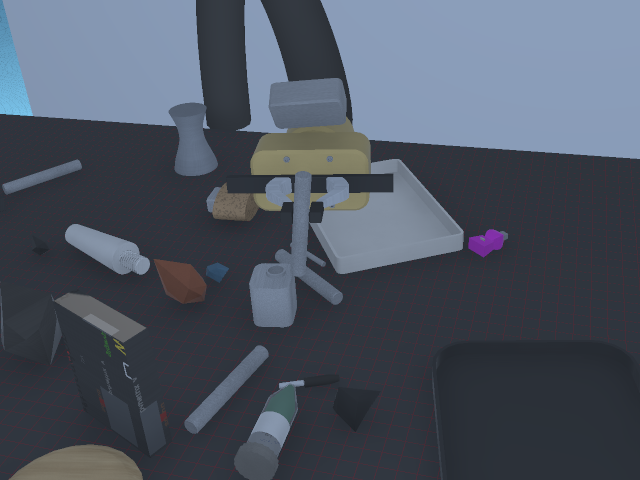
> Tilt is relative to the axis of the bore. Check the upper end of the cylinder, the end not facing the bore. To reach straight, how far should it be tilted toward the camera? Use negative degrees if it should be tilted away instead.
-4°

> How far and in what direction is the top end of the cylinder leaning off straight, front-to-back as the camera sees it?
4° toward the camera

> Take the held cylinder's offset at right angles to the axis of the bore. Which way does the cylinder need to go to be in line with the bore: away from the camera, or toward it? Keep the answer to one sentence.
It needs to go away from the camera.

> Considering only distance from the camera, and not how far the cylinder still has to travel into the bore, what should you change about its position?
Move it farther from the camera

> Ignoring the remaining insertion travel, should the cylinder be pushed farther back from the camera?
Yes.

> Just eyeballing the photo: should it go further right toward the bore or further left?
It should go further left.

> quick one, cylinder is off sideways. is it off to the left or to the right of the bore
to the right

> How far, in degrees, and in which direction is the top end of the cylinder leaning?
6° to the right

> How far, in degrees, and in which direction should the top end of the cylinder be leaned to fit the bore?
6° to the left
